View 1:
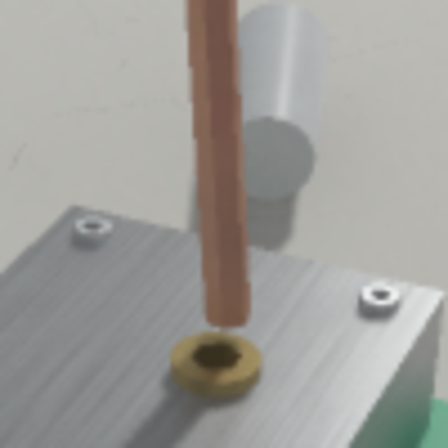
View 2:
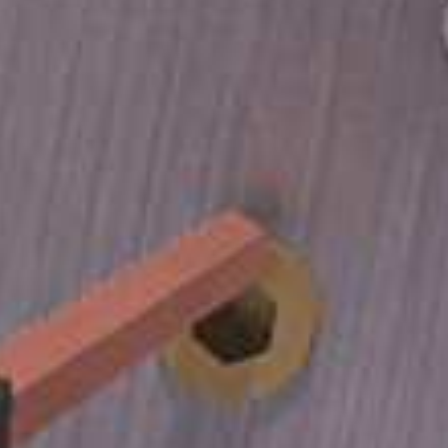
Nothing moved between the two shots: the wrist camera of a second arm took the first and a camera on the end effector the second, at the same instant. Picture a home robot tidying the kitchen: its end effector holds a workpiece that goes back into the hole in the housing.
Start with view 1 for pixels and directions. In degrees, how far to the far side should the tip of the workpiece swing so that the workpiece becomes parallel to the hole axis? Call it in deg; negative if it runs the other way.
1

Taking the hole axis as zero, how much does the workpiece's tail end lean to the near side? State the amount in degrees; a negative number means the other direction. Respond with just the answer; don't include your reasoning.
-1

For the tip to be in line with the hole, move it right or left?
left

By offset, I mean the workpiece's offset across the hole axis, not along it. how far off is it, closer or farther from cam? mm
farther, 4.3 mm

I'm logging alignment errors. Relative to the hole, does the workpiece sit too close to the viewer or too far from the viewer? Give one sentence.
It sits too far from the viewer.

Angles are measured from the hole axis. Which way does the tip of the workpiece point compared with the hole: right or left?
Right

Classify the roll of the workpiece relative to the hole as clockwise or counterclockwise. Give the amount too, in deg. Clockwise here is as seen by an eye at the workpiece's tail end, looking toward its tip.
9 degrees counterclockwise

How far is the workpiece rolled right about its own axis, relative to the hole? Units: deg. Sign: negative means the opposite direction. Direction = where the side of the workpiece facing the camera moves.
9
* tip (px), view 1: [228, 319]
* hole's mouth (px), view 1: [216, 356]
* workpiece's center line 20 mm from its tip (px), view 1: [218, 146]
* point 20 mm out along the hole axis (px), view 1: [222, 184]
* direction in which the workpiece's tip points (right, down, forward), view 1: [0.12, 0.85, 0.52]
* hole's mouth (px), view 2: [234, 320]
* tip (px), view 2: [231, 250]
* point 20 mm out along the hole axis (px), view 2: [146, 406]
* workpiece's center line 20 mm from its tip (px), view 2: [111, 327]
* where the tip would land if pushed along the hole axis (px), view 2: [238, 244]
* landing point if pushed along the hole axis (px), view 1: [227, 334]
